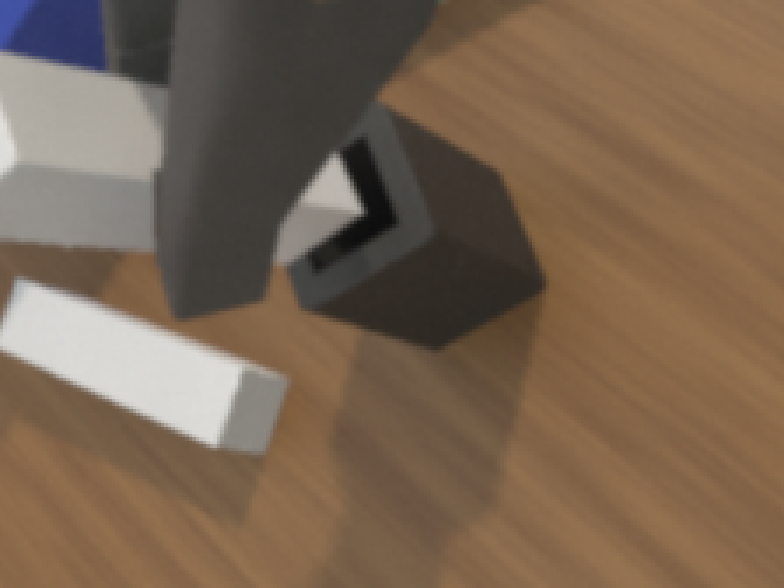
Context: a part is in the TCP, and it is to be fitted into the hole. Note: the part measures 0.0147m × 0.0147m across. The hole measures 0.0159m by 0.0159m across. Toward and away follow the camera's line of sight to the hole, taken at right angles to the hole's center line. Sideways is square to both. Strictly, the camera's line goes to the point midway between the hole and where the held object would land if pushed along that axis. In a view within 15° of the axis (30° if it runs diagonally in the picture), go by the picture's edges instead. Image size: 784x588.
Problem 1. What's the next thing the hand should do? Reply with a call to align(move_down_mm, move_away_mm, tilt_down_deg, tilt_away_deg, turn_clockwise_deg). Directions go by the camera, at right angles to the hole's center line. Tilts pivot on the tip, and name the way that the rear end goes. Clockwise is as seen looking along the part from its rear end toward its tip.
align(-0.6, 0.5, -9, 1, 0)

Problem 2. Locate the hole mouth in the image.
(339, 204)

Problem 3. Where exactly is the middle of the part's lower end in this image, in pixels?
(306, 194)

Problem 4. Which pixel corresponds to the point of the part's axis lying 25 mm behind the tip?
(188, 175)

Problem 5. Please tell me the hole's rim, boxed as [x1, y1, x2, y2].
[282, 133, 400, 276]

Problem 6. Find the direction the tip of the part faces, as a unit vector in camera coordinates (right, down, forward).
[0.63, 0.03, 0.77]

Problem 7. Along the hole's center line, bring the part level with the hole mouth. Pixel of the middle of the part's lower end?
(340, 209)
